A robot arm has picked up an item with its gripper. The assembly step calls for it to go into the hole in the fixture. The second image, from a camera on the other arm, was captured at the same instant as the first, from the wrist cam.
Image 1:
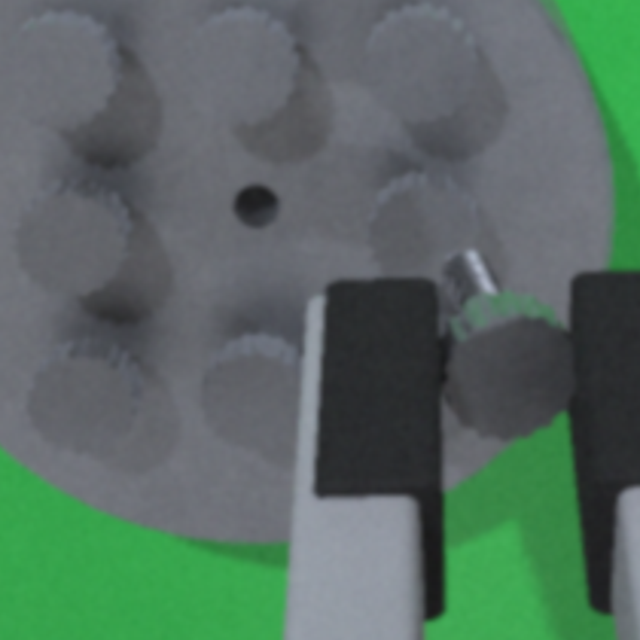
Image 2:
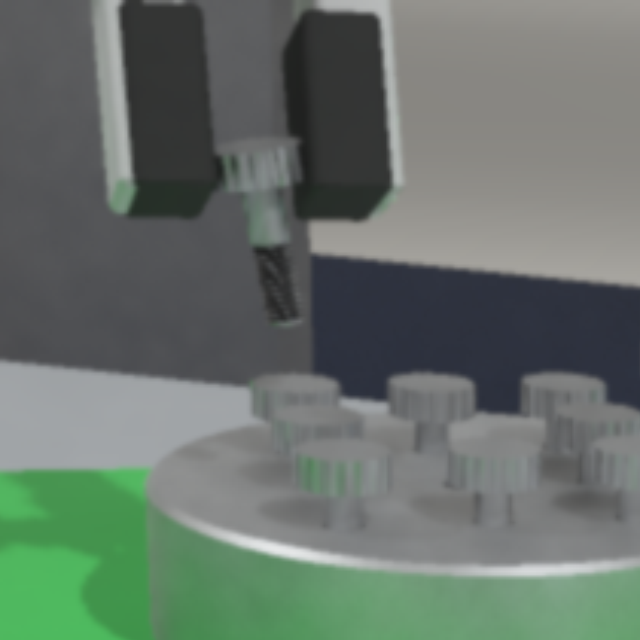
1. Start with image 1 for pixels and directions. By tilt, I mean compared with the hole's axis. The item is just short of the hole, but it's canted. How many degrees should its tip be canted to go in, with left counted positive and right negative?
-9°
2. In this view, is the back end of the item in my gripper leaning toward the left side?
No
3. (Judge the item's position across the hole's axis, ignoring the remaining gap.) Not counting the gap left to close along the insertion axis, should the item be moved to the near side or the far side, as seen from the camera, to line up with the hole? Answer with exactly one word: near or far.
far
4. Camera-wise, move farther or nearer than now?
Farther
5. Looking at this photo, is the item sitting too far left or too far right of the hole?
It's sitting too far right.
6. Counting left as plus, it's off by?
-23 mm
